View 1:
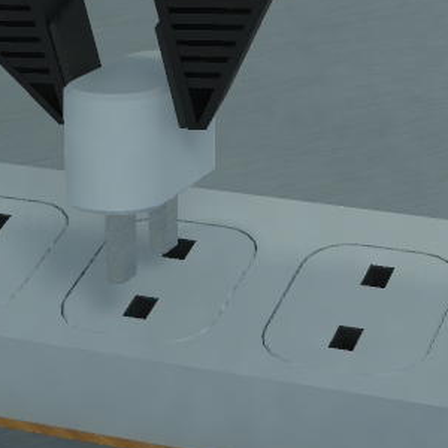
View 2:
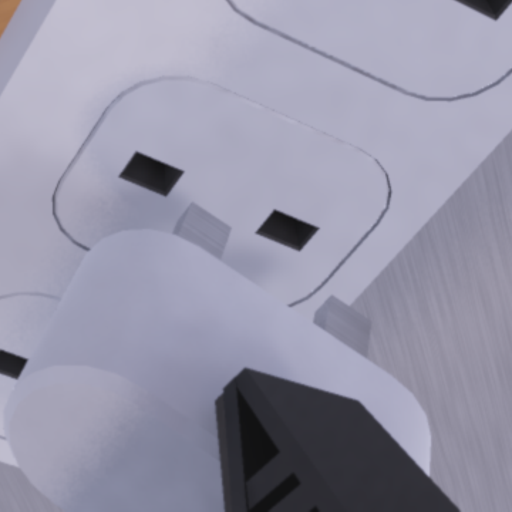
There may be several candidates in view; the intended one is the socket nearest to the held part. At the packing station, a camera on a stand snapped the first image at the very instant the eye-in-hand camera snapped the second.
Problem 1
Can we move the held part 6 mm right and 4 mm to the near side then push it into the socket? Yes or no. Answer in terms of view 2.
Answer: No. That move goes the wrong way. Tilt the held part's tail end 15 deg right and 10 deg to the far side, pivoting on its leading end. Move the held part 6 mm left and 4 mm to the near side. Then slide it straight in.
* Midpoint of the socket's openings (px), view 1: [160, 277]
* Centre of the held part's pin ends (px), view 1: [143, 264]
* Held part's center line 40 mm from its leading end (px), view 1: [141, 77]
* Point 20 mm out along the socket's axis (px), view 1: [150, 199]
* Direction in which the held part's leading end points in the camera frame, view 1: [0.00, 0.97, 0.25]
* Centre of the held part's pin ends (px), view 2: [274, 267]
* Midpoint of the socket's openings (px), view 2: [220, 202]
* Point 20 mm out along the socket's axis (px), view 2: [230, 317]
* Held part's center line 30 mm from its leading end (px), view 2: [226, 442]
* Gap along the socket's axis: 9 mm
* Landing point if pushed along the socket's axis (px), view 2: [267, 221]
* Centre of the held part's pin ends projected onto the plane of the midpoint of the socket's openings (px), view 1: [147, 297]
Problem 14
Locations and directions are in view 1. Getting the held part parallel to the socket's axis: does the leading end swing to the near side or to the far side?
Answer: Far side
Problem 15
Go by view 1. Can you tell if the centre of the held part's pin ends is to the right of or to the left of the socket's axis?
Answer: Left
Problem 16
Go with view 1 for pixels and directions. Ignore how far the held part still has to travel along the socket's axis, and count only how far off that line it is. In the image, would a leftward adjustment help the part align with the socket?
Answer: No
